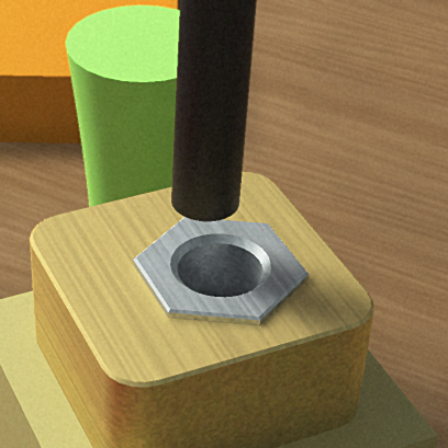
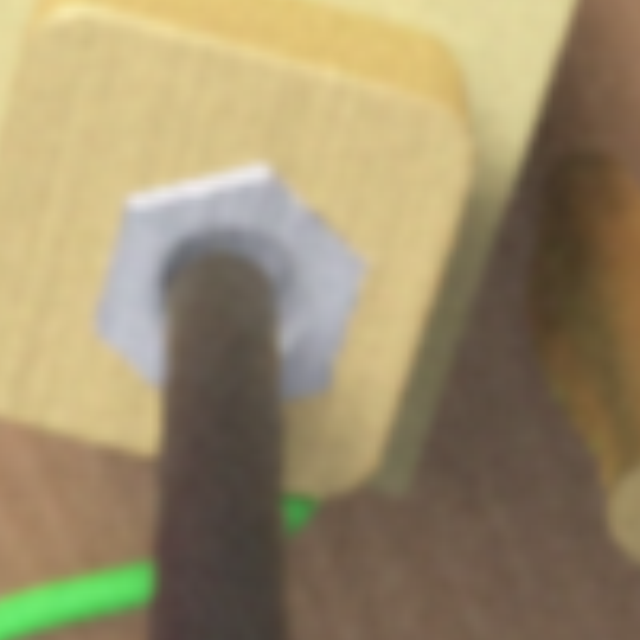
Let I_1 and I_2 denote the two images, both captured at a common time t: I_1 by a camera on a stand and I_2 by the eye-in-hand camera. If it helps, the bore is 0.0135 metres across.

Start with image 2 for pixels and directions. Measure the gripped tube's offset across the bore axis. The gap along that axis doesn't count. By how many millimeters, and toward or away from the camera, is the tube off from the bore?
3.9 mm toward the camera.

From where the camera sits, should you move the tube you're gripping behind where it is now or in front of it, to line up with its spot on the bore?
Behind
